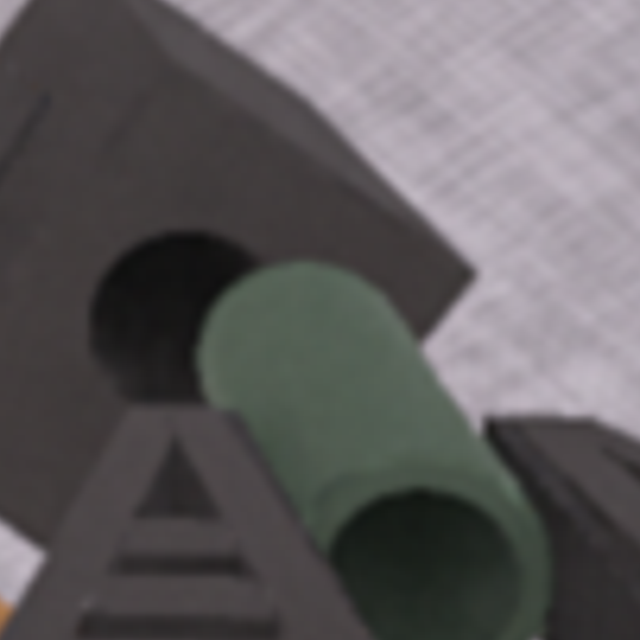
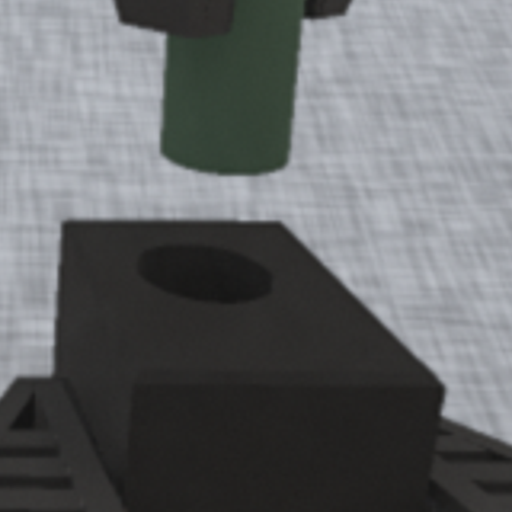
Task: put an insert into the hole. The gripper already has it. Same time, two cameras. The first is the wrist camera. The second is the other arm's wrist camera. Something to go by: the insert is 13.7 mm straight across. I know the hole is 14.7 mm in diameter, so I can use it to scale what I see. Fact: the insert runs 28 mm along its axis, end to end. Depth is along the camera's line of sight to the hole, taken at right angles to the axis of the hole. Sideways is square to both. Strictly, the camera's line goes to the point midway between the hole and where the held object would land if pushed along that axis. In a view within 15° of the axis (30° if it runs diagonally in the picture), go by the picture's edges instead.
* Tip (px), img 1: [304, 362]
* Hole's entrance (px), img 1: [187, 326]
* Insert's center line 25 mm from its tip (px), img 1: [408, 555]
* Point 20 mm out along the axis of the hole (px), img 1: [255, 453]
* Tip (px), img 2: [223, 153]
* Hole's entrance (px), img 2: [203, 271]
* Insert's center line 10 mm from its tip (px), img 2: [229, 67]
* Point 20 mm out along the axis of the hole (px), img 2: [221, 97]
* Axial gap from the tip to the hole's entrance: 12.0 mm
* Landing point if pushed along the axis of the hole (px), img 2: [212, 252]
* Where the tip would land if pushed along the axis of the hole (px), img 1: [259, 293]

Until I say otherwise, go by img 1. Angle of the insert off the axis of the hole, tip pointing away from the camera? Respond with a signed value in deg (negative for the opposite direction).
1

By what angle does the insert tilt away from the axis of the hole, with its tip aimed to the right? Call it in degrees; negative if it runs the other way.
2

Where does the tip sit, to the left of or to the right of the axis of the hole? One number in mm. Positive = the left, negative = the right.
-5.8

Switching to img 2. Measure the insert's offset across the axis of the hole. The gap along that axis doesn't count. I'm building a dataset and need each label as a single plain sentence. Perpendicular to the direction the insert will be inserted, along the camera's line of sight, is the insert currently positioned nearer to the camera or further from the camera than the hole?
It is positioned further from the camera.

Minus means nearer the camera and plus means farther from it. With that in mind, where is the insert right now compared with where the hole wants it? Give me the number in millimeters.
+5.7 mm
